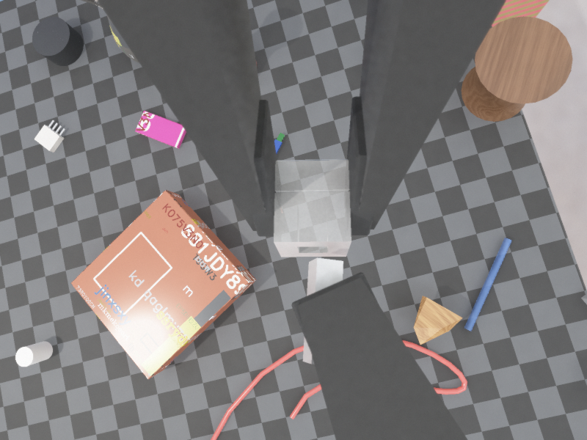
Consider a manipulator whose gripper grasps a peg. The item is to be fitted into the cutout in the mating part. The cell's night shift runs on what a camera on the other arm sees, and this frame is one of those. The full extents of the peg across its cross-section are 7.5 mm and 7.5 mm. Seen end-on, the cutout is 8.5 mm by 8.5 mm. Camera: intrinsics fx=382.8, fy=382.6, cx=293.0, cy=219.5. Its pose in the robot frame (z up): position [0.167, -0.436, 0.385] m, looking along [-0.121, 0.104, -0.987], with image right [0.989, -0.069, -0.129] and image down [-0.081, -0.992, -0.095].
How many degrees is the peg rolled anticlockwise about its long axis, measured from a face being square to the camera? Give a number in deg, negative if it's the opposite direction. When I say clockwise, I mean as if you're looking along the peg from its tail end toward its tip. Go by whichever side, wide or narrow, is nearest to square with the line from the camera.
-19
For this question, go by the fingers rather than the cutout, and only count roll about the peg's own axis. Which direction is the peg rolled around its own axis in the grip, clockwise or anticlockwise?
clockwise
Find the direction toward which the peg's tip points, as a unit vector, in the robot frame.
[0.11, 0.97, -0.19]
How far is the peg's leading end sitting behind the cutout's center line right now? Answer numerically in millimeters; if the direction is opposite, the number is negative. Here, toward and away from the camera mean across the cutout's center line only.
-2.8
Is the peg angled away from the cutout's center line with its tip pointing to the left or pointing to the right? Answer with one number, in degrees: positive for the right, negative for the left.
4
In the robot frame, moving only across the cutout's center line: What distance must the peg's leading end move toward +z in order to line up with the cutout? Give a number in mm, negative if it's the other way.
-2.5
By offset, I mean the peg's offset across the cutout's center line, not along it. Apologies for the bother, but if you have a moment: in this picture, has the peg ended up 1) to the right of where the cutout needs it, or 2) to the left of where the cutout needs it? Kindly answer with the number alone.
1
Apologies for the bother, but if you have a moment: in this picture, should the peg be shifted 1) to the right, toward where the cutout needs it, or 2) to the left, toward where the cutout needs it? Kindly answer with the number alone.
2
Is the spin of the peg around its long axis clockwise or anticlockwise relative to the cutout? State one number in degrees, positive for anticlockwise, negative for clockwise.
-19
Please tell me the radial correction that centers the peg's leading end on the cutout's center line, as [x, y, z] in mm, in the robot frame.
[-3.7, -0.3, -2.5]
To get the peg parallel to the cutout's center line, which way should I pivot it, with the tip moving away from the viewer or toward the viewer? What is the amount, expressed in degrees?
0°
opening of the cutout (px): (313, 249)
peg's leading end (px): (325, 261)
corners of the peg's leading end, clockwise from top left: (308, 262), (317, 257), (343, 261), (333, 264)
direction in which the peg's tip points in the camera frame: [0.07, -0.96, 0.28]
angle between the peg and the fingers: 27°
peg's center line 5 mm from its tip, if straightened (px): (325, 279)
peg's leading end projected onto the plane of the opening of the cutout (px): (325, 247)
